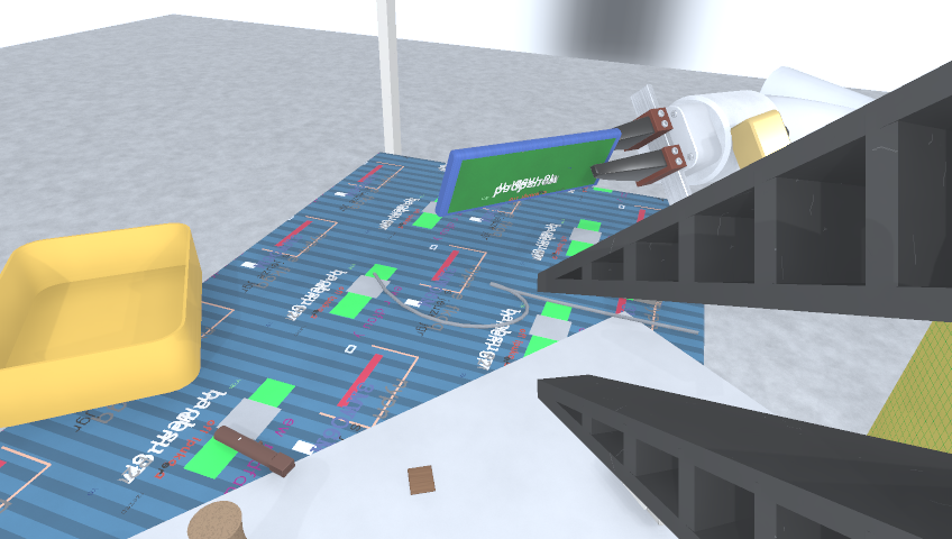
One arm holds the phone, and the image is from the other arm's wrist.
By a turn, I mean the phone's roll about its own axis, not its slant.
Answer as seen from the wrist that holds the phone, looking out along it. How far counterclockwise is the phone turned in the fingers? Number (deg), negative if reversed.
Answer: -31.0
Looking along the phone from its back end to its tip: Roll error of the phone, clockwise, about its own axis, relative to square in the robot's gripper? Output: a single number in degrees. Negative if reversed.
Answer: +31.0
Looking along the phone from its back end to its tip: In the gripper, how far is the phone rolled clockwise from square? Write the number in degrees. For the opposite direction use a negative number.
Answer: +31.0
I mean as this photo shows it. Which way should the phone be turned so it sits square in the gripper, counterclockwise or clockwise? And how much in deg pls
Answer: 31.0° clockwise
